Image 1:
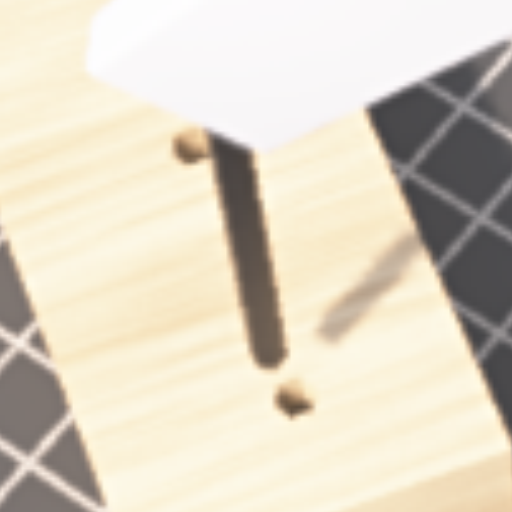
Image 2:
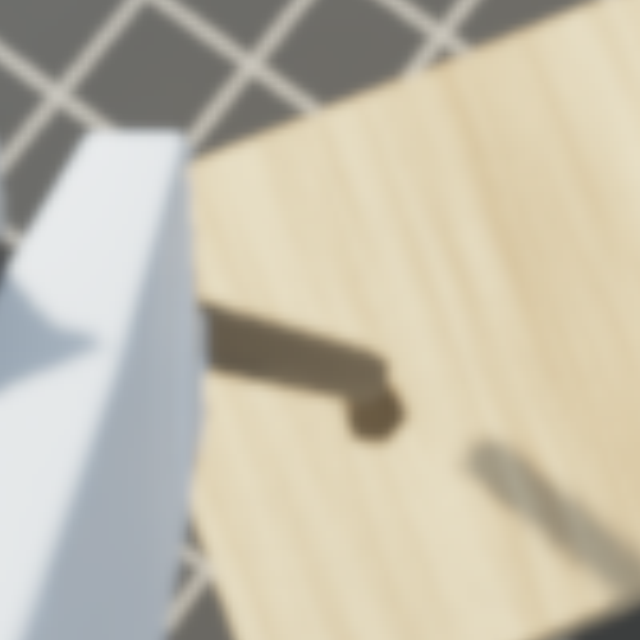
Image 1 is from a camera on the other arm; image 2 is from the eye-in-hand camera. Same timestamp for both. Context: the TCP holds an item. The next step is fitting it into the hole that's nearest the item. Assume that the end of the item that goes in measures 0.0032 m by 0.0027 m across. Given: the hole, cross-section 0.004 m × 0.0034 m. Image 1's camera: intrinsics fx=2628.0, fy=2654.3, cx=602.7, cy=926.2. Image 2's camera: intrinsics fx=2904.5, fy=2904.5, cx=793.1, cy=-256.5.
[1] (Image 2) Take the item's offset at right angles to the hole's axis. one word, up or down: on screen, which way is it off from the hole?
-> up
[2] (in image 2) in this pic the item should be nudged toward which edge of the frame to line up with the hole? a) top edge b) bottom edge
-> b
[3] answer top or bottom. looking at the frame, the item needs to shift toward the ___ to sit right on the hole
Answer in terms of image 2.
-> bottom
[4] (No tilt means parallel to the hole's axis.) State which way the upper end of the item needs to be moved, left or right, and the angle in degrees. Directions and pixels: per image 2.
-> Right, 8.7 degrees
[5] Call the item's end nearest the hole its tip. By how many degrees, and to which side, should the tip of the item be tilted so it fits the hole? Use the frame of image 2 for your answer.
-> 8.7° to the left
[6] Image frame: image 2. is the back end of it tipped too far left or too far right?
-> left
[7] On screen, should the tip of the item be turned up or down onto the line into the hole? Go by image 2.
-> down
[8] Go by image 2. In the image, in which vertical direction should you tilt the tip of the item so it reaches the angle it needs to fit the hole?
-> Down
